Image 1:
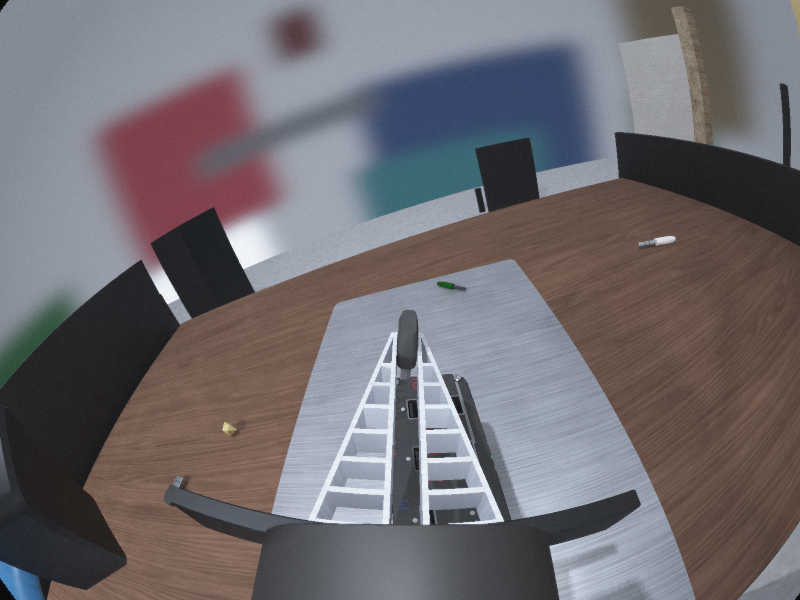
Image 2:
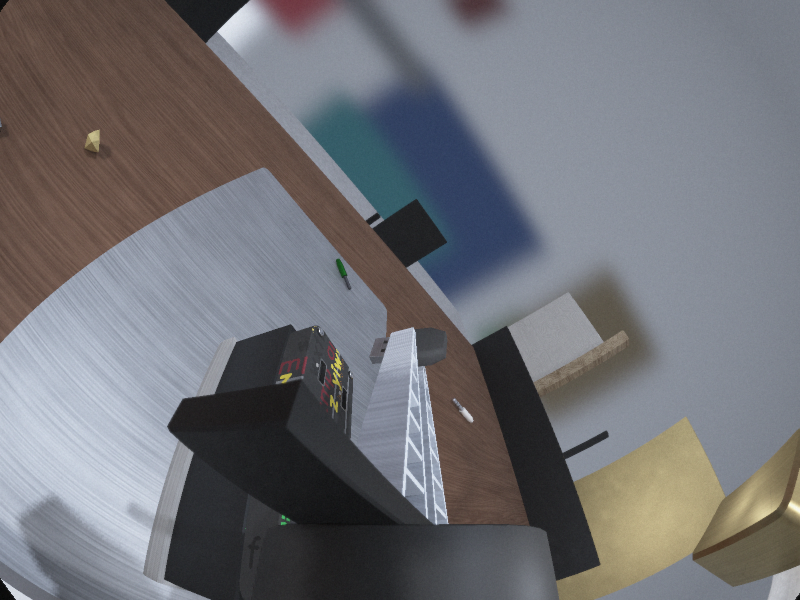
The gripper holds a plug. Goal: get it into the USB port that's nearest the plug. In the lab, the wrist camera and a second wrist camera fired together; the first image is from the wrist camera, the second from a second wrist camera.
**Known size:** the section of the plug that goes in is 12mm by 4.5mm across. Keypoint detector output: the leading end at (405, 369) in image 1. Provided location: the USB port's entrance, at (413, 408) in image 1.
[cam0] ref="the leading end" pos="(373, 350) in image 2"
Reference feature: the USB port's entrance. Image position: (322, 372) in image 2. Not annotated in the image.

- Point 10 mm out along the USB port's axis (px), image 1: (413, 396)
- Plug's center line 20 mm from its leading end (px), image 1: (407, 341)
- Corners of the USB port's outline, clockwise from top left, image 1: (407, 400), (416, 399), (419, 417), (409, 418)
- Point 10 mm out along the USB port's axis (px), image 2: (341, 367)
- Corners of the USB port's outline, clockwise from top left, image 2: (321, 359), (326, 365), (323, 385), (318, 379)
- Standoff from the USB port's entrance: 28 mm
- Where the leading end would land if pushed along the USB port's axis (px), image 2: (318, 365)
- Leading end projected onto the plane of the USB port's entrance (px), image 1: (405, 408)

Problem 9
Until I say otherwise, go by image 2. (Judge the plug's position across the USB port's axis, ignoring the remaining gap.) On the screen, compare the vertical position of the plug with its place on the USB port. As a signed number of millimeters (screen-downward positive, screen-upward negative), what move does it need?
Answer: +3 mm

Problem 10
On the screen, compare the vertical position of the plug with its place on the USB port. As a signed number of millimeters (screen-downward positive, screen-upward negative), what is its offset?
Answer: -3 mm

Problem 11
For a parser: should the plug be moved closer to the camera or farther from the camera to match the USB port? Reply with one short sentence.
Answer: It should be moved farther from the camera.

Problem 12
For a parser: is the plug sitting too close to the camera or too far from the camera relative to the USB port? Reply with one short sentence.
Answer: It is too close to the camera.

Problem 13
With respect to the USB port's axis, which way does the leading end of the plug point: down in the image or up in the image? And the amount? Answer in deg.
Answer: 10.4 deg up

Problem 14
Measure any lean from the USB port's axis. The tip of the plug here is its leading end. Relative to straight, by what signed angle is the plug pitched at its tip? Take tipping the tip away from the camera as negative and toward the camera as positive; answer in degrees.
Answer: -7.5°

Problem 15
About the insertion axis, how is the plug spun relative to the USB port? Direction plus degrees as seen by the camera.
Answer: CW 5.2°

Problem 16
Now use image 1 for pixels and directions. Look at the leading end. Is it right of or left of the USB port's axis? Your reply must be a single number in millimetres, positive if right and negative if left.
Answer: -4

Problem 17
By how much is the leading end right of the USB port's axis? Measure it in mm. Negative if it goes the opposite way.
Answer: -4
